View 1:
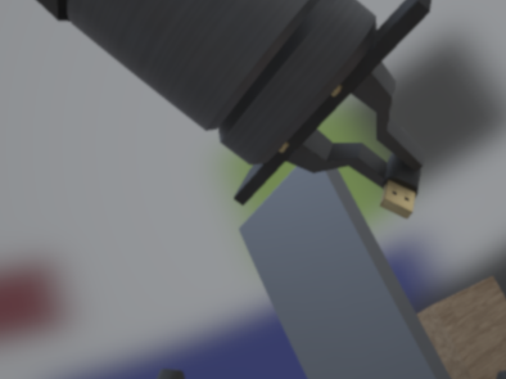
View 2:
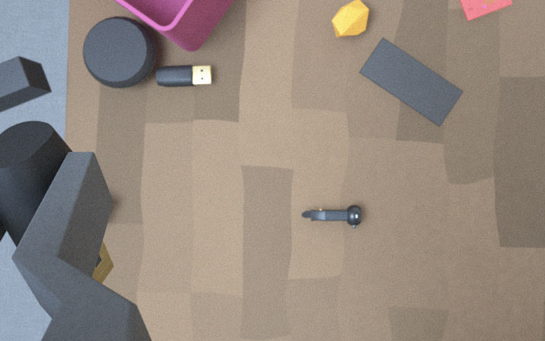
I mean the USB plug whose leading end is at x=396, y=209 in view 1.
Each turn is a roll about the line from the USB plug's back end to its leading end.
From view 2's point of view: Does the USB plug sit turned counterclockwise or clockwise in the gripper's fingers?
Clockwise
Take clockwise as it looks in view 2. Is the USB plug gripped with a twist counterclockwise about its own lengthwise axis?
No
